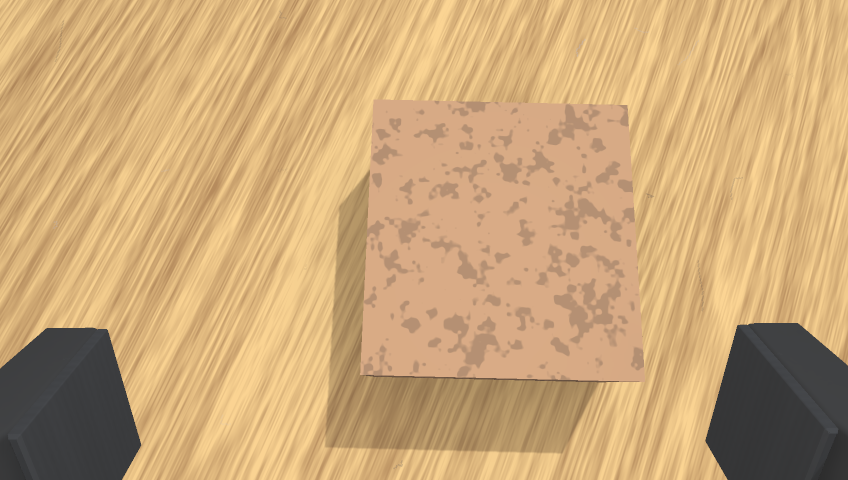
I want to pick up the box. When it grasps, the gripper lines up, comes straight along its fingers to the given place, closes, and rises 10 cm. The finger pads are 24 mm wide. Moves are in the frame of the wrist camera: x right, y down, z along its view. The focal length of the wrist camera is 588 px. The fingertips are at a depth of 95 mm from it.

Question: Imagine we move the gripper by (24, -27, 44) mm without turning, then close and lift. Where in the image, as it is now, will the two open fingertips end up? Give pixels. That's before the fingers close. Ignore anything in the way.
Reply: (323, 228) and (729, 226)

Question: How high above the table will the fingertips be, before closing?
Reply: 34 mm

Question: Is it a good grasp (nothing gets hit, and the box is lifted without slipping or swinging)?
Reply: Yes
